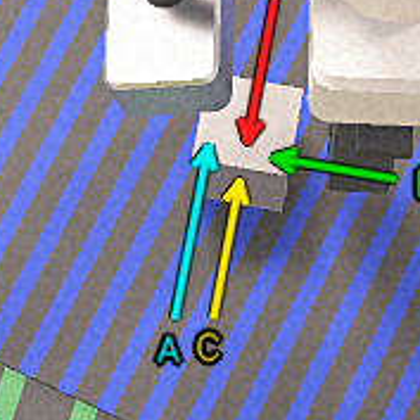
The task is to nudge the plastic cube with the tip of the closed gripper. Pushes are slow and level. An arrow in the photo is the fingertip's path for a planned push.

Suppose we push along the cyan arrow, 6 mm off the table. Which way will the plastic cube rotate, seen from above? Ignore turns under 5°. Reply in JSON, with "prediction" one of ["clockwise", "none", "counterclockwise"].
{"prediction": "clockwise"}
